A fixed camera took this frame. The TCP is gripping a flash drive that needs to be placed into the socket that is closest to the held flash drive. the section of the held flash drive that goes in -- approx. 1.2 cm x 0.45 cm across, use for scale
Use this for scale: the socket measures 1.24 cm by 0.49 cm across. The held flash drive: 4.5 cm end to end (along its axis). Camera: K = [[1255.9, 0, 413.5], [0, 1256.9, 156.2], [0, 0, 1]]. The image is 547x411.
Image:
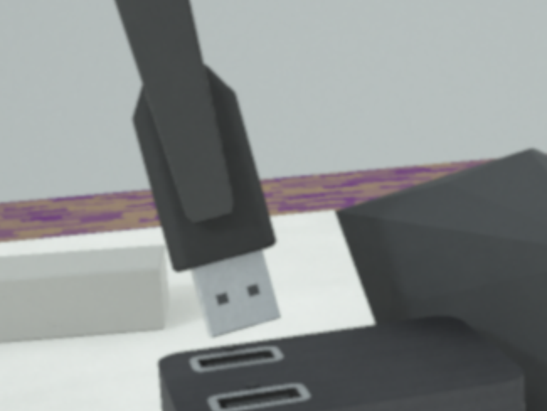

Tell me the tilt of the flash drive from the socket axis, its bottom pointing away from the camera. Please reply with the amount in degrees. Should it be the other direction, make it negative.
-18

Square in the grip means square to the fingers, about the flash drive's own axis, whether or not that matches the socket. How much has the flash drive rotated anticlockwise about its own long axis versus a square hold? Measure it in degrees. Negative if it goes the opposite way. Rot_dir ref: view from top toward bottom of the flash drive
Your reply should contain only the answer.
9

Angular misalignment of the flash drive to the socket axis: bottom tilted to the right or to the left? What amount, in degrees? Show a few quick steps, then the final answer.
Bottom at (245,328)
10 mm back along its center line: (229,270)
If it were straight, that would be at (241,270)
The difference has a component of 12.0 px to the left
At about 6.07 px/mm, that's 12.0 / 6.07 = 2.0 mm
Its top leans asin(2.0 / 10) = 12° that way, so its bottom points to the right
Final answer: 12° right

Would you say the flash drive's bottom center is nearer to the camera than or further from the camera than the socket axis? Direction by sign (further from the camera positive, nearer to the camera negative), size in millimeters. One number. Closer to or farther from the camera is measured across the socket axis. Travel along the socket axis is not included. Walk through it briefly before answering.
Bottom at (245,328), socket at (236,358)
Gap along the axis ≈ 3.8 mm
Pushed straight in, it lands at (246,350)
Its miss has a component of 7.3 px further from the camera
Scale that way ≈ 1.99 px/mm
Offset = 7.3 / 1.99 = 3.7 mm
Final answer: 3.7

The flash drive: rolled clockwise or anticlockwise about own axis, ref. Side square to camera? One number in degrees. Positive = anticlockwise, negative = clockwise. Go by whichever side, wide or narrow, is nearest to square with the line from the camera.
9

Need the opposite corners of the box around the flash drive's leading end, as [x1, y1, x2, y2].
[208, 317, 281, 339]

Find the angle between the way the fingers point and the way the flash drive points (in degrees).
0

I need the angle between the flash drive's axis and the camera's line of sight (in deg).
90

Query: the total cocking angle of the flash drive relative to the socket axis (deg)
21
